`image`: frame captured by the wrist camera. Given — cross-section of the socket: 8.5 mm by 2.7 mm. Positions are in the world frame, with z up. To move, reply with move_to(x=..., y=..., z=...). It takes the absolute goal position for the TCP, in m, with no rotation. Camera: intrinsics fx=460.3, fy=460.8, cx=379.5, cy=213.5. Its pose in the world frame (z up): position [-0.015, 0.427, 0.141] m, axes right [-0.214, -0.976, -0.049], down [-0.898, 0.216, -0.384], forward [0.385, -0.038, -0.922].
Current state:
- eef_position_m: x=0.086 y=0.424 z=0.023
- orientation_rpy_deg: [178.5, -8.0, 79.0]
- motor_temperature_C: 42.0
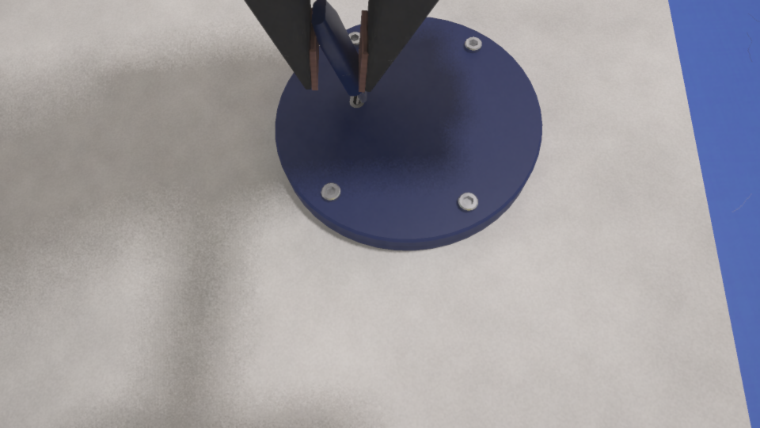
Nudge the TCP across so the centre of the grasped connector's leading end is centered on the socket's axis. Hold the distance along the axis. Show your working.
Now at x=0.086 y=0.424 z=0.023
Move by x=0.001 y=0.002 z=0.000
x: 0.086 + 0.001 = 0.087
y: 0.424 + 0.002 = 0.426
z: 0.023 + 0.000 = 0.023
So: move_to(x=0.087, y=0.426, z=0.023)
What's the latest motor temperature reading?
42.0 C
